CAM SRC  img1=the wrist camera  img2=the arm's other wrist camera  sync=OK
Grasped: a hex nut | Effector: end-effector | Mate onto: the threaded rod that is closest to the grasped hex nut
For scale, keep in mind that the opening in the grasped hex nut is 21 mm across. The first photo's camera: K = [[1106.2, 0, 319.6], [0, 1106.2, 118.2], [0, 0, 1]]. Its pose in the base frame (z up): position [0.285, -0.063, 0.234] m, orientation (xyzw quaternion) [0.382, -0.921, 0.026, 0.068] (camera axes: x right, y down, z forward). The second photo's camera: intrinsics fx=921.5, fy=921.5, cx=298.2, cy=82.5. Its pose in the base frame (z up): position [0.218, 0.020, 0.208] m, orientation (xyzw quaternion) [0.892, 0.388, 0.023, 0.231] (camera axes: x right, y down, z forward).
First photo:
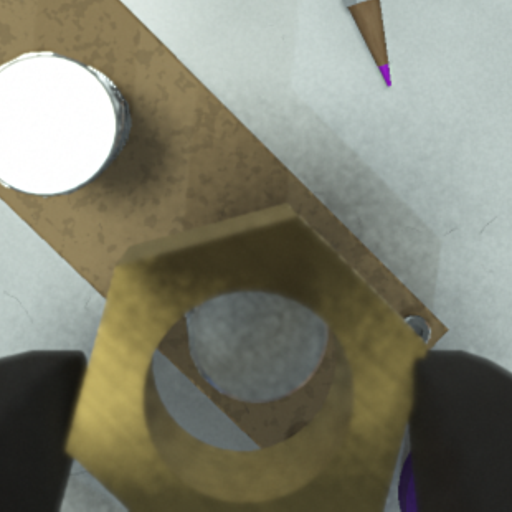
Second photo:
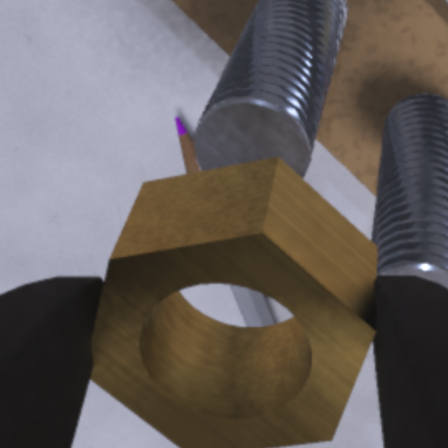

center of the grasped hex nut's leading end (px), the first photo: (245,359)
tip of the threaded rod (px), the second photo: (250,153)
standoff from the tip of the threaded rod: 26.3 mm
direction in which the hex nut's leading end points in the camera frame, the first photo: [-0.09, 0.00, 1.00]
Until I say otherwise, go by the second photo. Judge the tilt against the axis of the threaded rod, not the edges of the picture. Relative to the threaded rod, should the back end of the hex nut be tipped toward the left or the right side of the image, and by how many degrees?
Toward the left side, 2.9 degrees
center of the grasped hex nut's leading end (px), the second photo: (244,267)
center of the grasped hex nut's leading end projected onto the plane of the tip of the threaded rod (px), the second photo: (275,168)
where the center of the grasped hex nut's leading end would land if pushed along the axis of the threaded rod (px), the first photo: (230,317)
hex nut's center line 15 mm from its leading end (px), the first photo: (248,391)
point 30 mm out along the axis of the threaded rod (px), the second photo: (208,265)
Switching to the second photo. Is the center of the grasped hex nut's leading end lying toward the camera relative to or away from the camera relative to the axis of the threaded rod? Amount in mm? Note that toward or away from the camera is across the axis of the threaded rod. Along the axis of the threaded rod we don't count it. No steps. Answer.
away, 1.2 mm
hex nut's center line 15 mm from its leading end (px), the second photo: (227,342)
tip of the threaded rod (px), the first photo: (260,334)
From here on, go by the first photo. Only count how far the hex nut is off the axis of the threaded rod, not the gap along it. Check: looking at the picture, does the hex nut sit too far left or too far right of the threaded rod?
Too far left
